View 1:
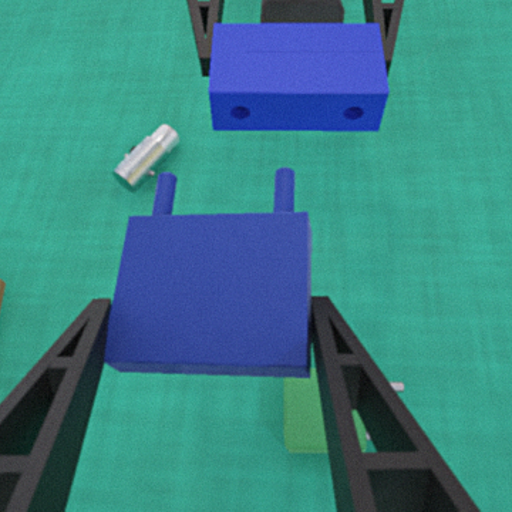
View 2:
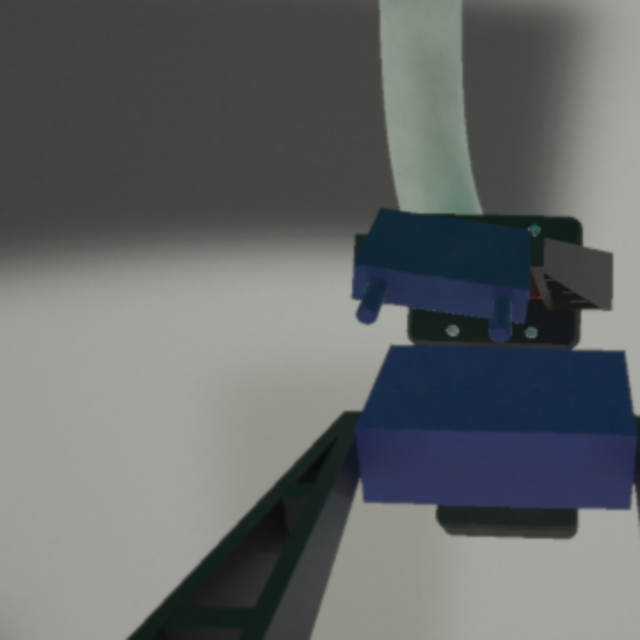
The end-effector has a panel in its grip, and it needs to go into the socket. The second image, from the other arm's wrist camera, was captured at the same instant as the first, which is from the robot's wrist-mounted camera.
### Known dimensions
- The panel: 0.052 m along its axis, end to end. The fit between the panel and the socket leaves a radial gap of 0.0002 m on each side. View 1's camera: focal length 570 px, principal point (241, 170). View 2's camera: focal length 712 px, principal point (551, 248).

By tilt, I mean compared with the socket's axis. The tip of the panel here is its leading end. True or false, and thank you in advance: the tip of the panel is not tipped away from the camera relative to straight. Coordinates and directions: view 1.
True
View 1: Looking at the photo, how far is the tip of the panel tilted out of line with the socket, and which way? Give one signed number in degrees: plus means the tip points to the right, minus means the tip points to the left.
2°
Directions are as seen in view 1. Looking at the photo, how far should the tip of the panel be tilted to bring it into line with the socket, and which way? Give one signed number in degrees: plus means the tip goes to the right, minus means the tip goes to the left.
-2°
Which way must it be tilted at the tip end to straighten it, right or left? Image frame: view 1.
left
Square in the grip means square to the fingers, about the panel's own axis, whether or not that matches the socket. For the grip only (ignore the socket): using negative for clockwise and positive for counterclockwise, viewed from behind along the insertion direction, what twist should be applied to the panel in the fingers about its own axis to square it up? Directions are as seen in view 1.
-10°
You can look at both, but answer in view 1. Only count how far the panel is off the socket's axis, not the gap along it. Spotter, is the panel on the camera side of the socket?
No
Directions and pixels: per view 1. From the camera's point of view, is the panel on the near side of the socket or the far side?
The far side.
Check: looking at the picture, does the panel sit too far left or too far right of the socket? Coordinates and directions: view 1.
Too far left
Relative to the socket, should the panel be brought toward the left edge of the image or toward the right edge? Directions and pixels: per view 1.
It should be brought toward the right edge.
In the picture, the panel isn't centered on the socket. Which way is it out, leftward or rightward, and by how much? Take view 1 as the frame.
Leftward, 19.8 mm
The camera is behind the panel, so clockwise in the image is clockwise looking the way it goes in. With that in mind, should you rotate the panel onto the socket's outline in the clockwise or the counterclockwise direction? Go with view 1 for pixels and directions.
Rotate it in the clockwise direction.
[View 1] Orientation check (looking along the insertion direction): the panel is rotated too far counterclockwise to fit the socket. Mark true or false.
True
